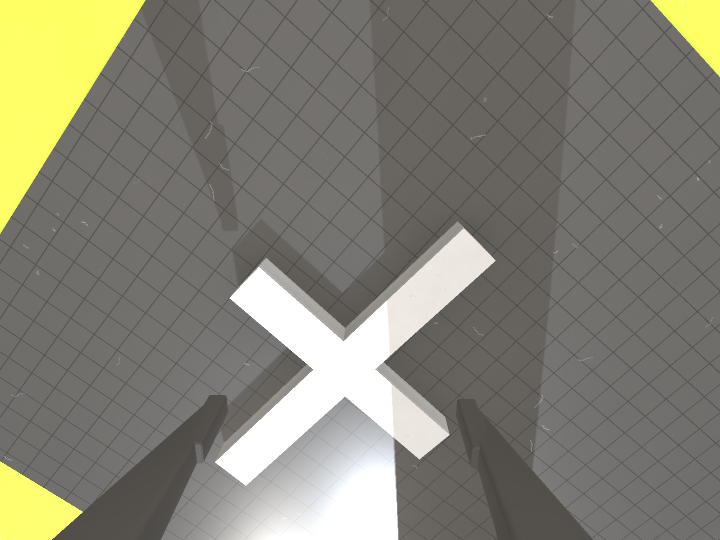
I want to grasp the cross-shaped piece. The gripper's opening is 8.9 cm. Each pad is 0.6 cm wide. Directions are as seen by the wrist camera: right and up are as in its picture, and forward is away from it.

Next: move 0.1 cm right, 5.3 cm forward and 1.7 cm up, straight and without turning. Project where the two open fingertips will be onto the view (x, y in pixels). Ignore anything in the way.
[259, 340] and [436, 342]

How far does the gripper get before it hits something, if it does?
About 5.0 cm
